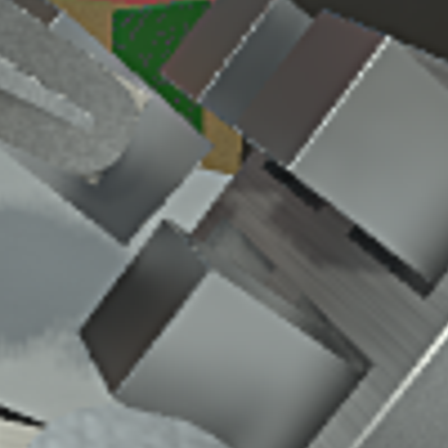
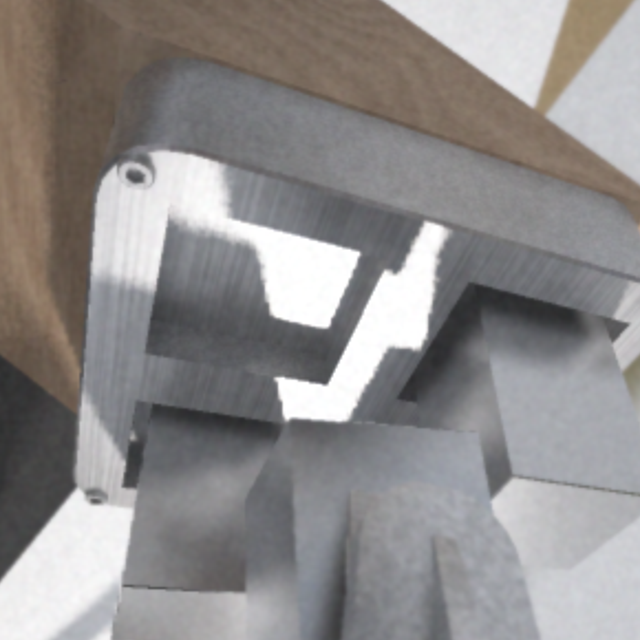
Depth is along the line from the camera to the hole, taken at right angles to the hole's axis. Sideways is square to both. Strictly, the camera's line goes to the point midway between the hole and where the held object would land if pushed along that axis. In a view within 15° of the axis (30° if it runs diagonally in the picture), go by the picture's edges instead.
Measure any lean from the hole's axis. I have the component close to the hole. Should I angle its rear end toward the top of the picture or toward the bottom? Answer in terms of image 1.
Bottom
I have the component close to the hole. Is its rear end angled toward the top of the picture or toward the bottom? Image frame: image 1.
Top
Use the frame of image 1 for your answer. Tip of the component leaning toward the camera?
No
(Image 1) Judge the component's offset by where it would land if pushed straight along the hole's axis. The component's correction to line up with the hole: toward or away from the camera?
Away
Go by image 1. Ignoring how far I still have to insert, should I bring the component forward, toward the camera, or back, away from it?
I should bring it back.
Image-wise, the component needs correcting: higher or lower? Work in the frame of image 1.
Lower
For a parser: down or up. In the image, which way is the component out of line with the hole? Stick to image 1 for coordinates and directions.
up
